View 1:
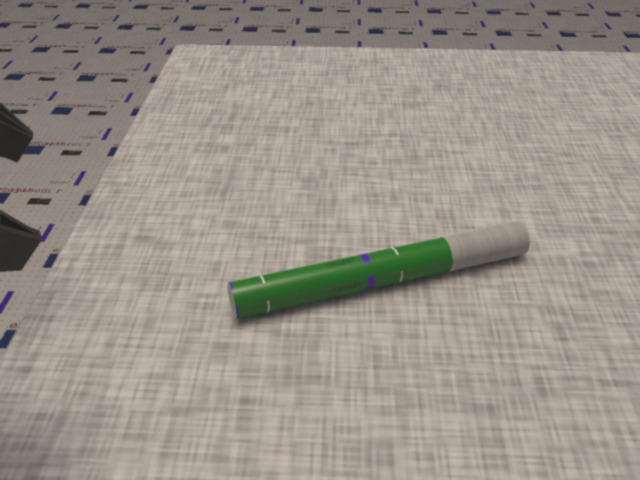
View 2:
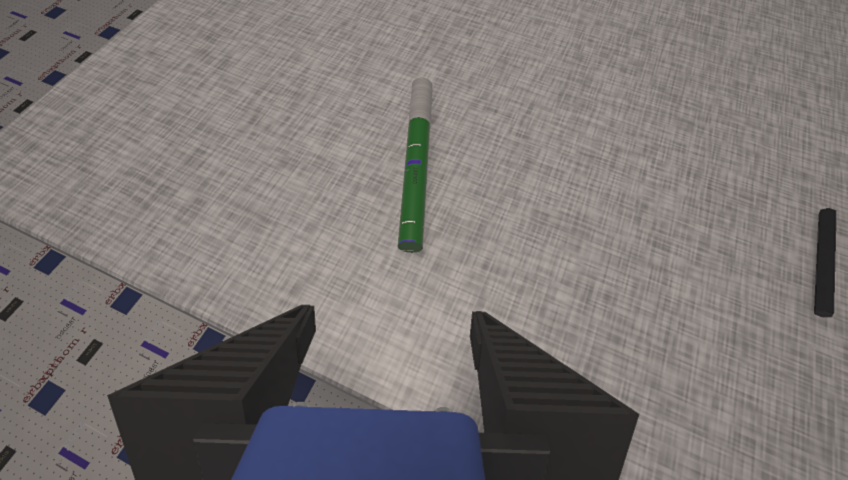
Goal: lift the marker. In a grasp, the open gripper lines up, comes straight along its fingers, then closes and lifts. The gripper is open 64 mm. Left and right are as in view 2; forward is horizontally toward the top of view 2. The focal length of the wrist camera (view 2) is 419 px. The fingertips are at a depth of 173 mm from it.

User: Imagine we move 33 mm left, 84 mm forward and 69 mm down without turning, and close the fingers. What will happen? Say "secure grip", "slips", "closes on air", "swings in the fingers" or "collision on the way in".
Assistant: collision on the way in

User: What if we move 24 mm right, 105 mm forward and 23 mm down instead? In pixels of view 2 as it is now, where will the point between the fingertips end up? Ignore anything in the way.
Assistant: [443, 155]

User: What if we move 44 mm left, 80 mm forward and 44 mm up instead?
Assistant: [286, 95]

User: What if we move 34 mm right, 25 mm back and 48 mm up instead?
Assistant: [504, 361]

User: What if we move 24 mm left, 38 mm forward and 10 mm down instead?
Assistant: [345, 247]
